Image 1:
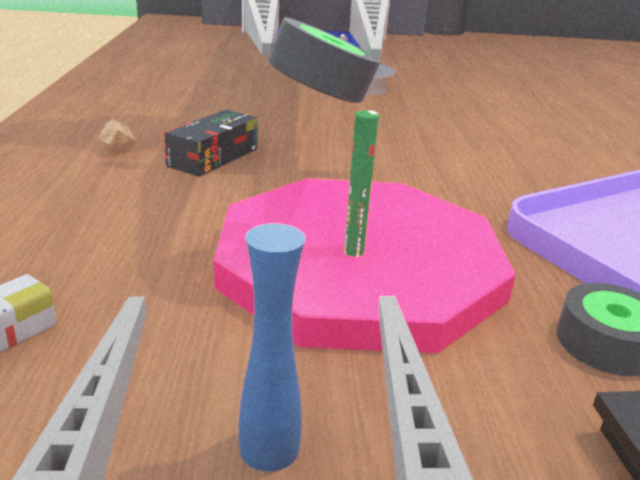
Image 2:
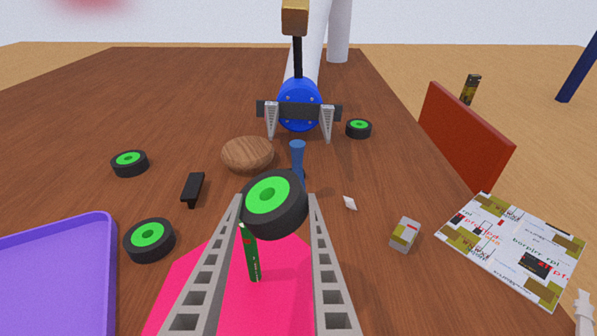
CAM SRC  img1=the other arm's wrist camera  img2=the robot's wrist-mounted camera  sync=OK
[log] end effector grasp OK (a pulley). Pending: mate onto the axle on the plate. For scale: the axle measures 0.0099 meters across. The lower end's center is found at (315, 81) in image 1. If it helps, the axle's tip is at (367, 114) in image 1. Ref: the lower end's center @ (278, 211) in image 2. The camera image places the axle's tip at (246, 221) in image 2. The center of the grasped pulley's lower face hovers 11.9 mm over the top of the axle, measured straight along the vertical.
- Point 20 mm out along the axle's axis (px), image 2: (242, 199)
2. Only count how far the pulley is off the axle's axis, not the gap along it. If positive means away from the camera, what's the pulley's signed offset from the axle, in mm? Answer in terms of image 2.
-7 mm
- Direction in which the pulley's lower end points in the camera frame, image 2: [0.34, 0.70, 0.62]
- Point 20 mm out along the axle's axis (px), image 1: (371, 65)
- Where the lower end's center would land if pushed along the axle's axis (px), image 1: (313, 109)
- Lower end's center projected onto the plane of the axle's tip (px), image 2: (279, 224)
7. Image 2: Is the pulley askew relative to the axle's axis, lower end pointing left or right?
Right
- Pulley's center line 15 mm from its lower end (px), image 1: (330, 46)
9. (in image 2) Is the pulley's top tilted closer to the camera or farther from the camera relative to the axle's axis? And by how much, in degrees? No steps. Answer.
Closer, 0.7 degrees
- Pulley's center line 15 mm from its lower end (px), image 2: (268, 196)
